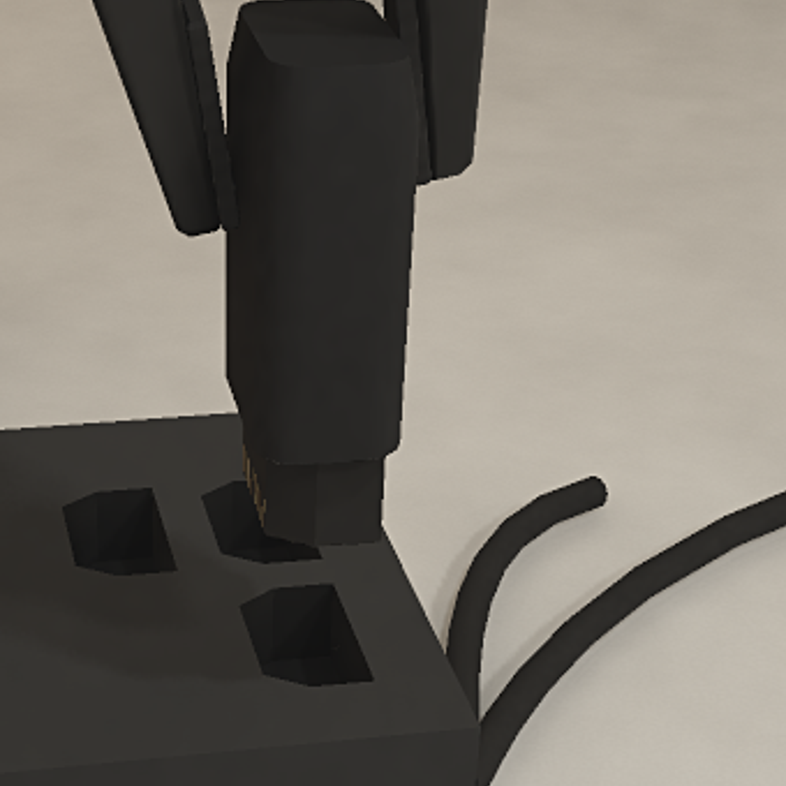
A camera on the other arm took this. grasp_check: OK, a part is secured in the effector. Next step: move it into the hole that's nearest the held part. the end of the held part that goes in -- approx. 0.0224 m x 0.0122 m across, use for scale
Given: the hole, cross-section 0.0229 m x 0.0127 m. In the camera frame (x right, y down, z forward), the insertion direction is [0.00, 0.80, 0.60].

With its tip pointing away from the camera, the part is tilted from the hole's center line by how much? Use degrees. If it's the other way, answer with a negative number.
0
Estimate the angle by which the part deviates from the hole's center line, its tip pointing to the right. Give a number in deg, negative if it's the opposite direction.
0
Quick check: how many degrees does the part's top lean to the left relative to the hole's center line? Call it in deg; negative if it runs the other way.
0
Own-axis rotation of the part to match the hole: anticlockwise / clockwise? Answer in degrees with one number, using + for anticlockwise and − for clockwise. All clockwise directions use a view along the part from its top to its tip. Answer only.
1
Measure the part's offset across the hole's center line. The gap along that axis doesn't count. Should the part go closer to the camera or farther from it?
Farther
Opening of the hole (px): [302, 634]
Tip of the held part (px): [306, 499]
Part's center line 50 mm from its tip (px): [321, 41]
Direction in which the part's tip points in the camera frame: [0.00, 0.80, 0.60]
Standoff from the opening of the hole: 21.4 mm
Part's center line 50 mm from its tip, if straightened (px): [321, 42]
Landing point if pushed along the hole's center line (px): [301, 659]
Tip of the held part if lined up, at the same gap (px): [307, 475]
